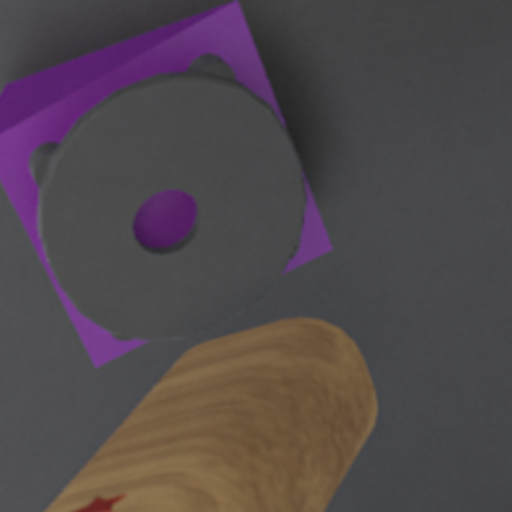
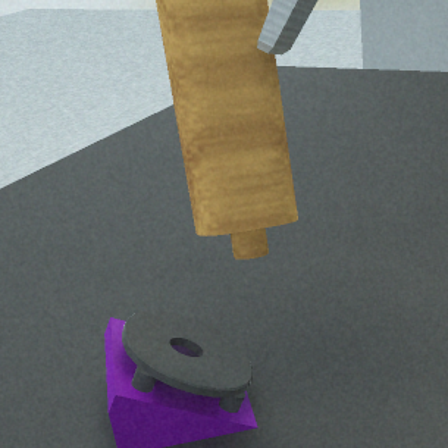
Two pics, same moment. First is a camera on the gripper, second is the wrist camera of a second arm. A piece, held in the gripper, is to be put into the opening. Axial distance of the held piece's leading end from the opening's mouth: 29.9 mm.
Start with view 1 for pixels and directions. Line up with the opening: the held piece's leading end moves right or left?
left
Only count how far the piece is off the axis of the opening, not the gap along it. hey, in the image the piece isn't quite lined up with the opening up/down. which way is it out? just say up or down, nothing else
down
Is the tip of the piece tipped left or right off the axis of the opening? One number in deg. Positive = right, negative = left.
32
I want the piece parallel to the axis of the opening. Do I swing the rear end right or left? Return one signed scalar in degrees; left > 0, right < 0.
-32
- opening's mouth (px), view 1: (167, 222)
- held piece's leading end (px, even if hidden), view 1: (285, 376)
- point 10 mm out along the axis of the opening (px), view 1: (186, 253)
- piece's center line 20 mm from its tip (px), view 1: (230, 452)
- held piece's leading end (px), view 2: (251, 256)
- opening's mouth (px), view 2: (186, 347)
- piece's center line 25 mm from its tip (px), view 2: (233, 137)
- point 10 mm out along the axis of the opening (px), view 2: (201, 311)
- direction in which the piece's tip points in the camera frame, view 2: [0.13, 0.95, 0.27]
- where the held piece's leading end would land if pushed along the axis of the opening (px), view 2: (203, 369)
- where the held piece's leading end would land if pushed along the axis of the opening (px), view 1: (215, 269)
